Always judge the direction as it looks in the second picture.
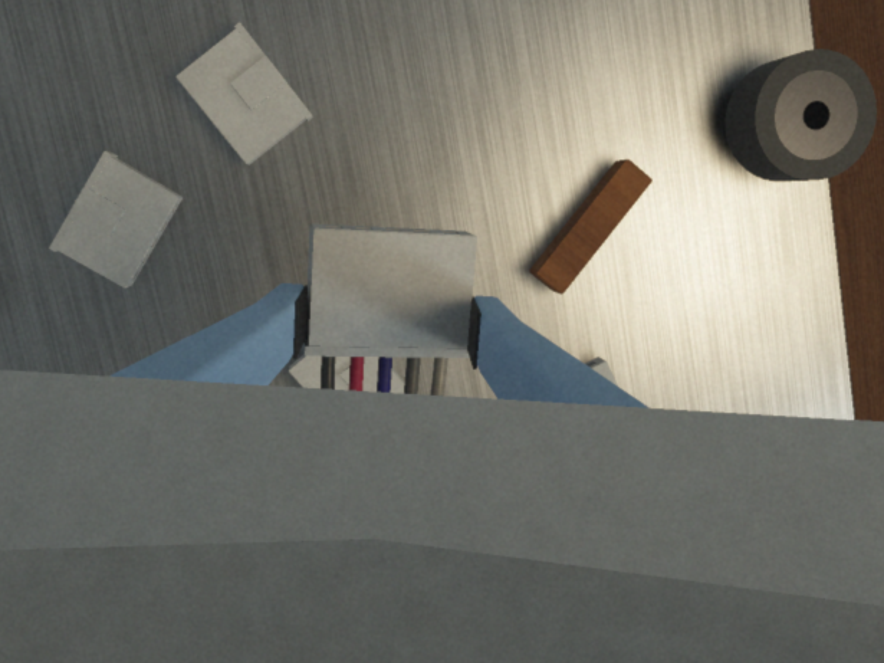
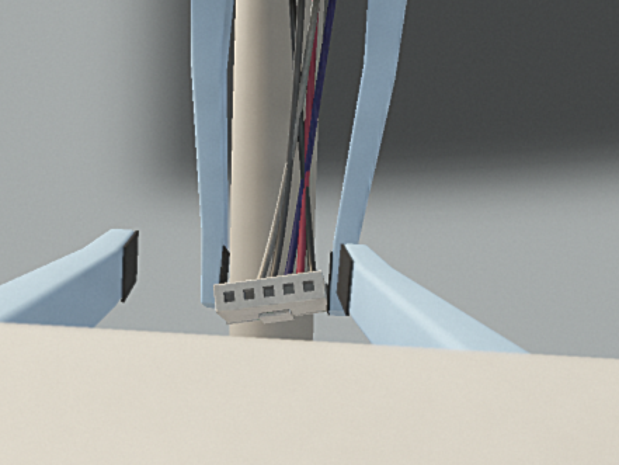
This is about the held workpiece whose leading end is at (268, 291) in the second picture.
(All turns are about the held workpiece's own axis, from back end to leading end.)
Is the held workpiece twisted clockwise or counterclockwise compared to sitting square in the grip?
counterclockwise
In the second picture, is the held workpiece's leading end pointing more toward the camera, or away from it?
toward
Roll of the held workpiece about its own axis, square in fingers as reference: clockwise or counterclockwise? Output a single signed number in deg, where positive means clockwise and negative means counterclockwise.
-11
